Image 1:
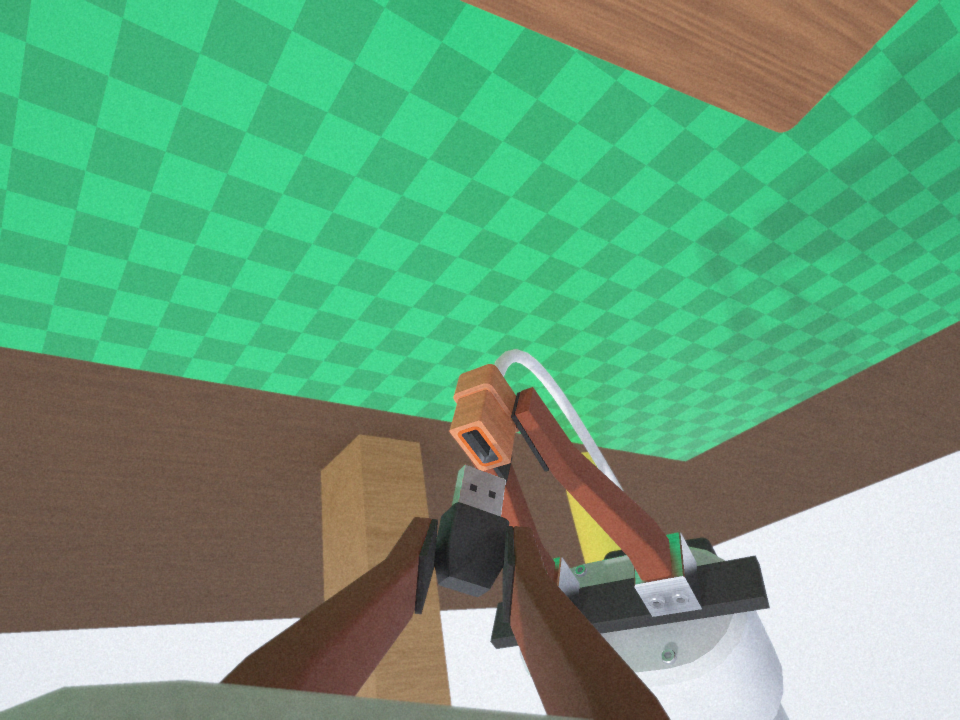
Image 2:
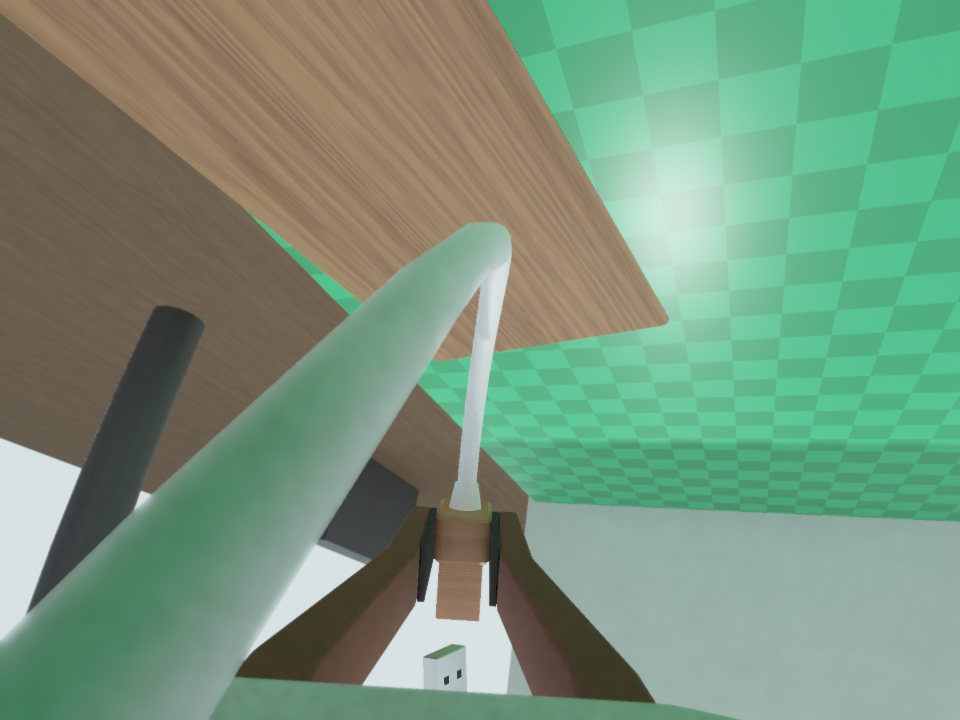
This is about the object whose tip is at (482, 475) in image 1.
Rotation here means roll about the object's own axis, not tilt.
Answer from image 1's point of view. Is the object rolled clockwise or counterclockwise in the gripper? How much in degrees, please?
23° clockwise
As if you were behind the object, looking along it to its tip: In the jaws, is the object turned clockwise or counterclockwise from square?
Clockwise
